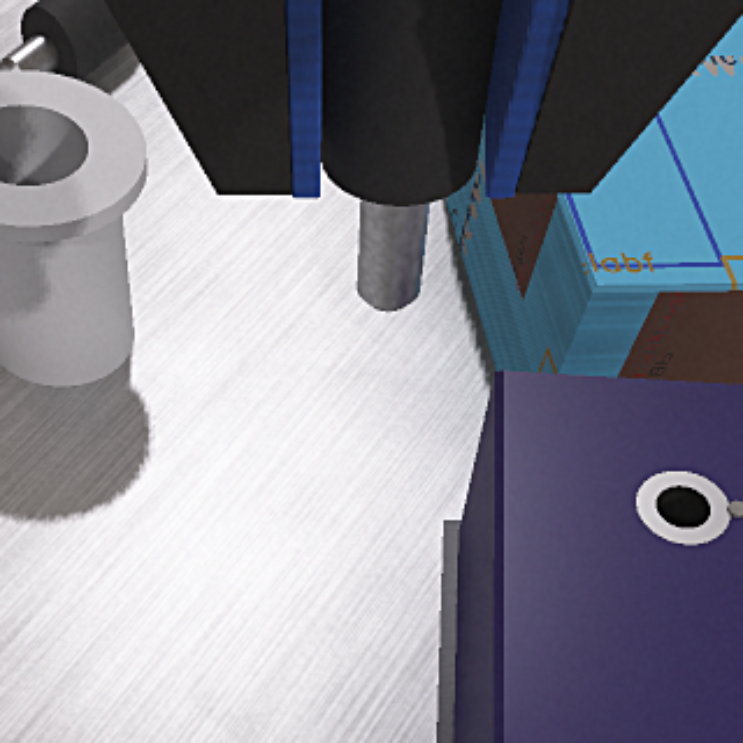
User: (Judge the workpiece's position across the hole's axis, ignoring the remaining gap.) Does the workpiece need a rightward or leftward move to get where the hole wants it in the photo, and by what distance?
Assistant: Rightward, 33.5 mm
